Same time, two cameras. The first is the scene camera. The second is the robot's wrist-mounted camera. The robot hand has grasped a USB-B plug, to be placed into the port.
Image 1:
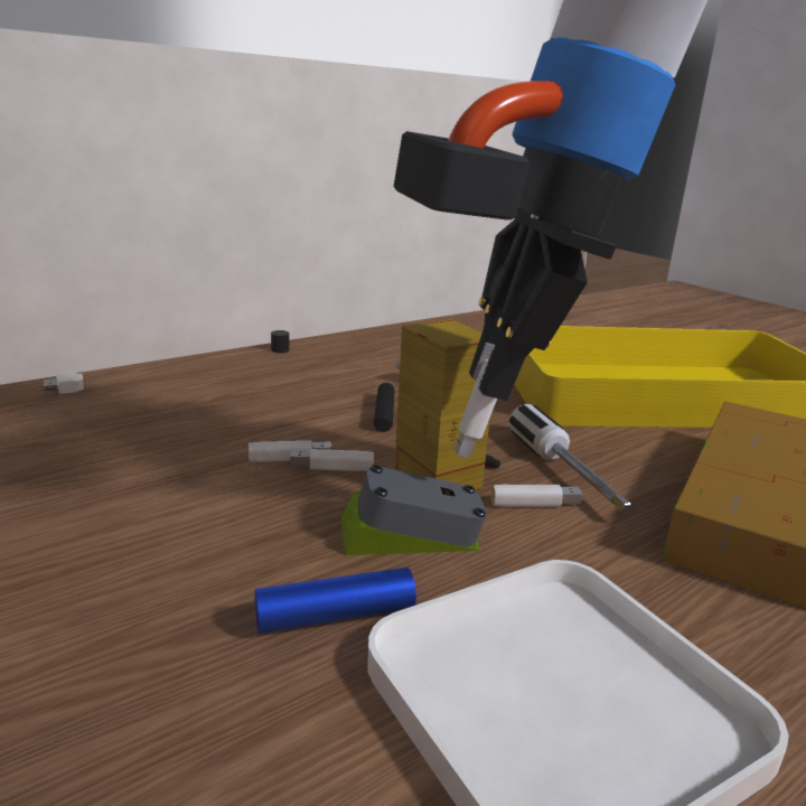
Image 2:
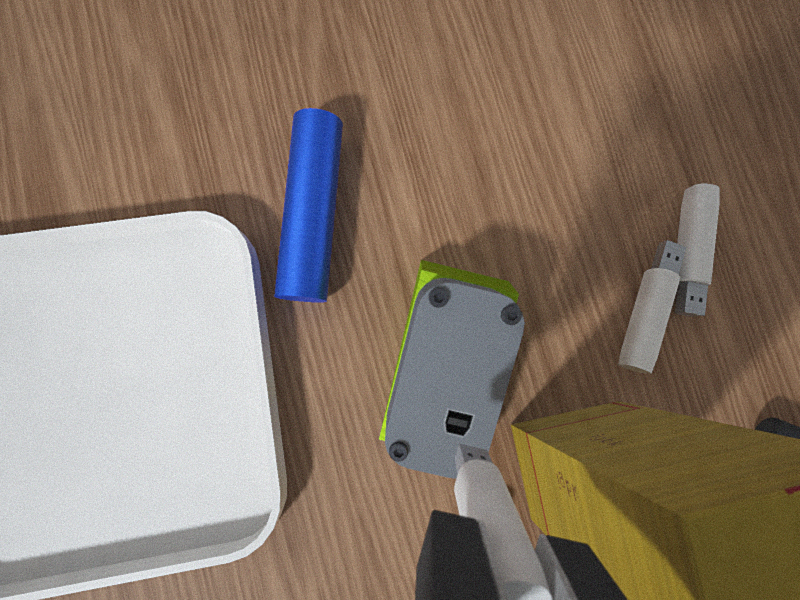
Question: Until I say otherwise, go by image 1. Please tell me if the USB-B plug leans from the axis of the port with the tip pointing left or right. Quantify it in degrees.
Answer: 0.0 deg
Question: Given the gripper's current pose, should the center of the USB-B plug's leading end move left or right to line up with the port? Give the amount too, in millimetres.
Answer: right, 0.1 mm
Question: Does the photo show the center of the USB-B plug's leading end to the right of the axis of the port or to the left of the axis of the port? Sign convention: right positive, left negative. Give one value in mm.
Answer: -0.1
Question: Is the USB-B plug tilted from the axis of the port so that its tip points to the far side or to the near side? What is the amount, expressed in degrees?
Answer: 0.0 deg
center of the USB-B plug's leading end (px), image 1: (462, 453)
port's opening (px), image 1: (447, 492)
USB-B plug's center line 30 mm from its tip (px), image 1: (482, 401)
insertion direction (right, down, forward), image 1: [-0.30, 0.89, 0.34]
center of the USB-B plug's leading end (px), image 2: (469, 458)
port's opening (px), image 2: (457, 423)
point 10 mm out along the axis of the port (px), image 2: (462, 437)
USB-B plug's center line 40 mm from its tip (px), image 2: (503, 564)
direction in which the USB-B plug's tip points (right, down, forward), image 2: [-0.01, -0.14, 0.99]
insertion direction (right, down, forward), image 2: [-0.01, -0.14, 0.99]
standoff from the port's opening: 23.2 mm
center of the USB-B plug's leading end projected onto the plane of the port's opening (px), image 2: (458, 423)
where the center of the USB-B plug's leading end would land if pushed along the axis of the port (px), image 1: (447, 491)
